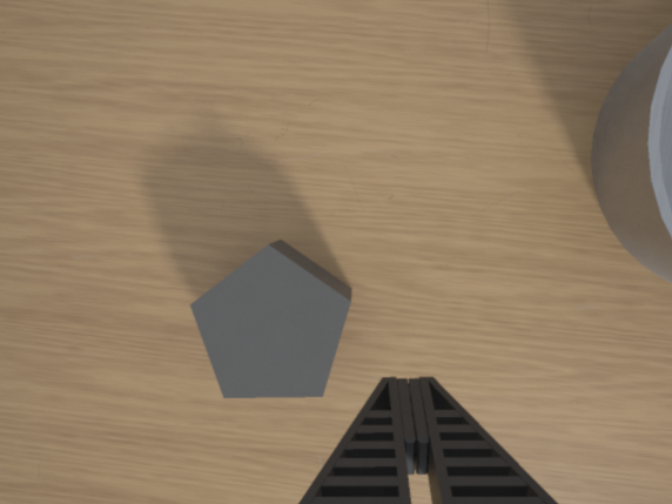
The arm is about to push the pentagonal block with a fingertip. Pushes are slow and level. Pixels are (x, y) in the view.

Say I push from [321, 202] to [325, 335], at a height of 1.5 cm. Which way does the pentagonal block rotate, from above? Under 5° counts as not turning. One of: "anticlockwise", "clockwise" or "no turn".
clockwise
